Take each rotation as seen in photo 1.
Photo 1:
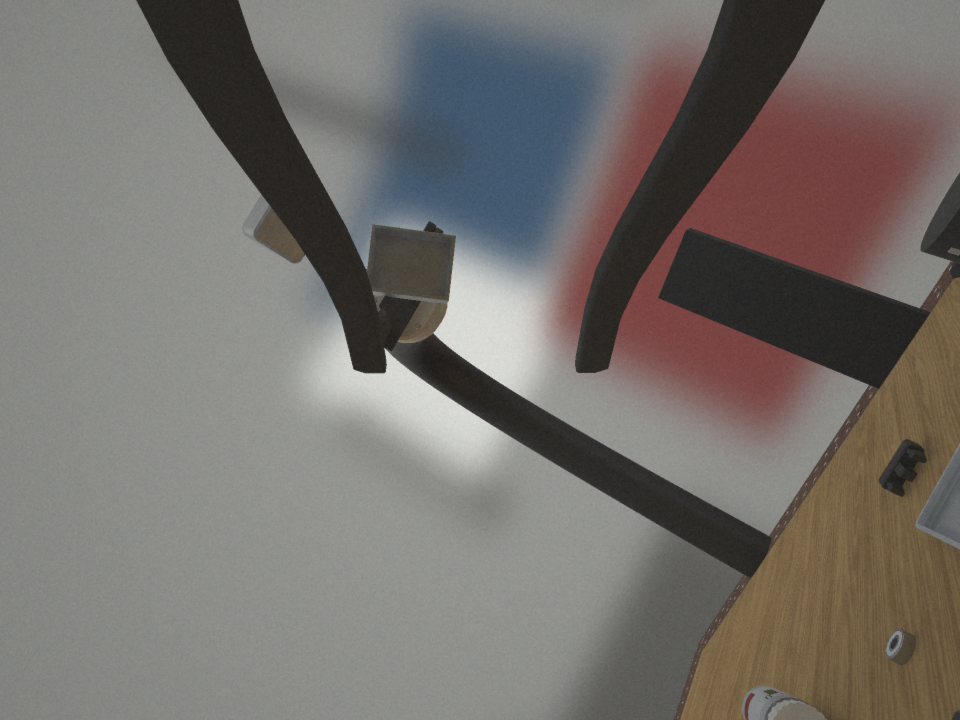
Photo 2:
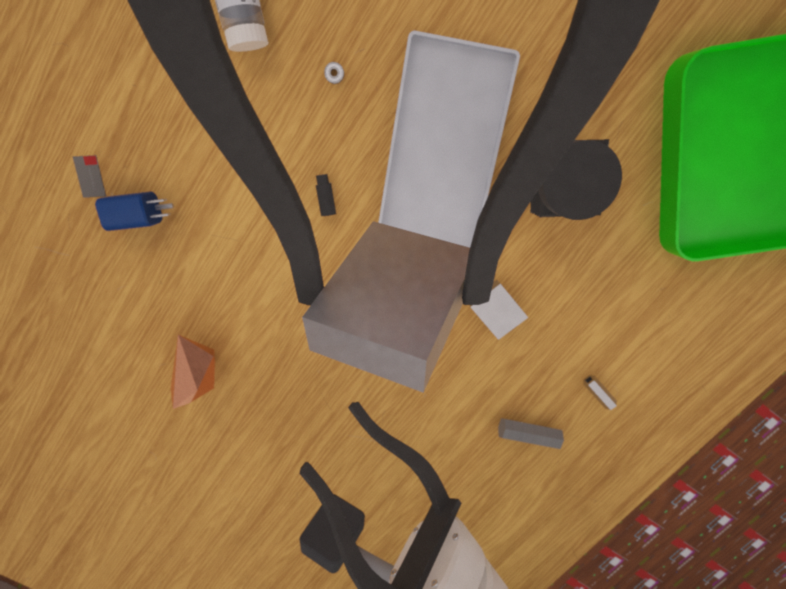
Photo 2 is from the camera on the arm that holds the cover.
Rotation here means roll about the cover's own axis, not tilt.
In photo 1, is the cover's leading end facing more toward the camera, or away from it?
toward
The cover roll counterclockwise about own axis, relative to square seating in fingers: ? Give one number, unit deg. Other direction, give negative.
24
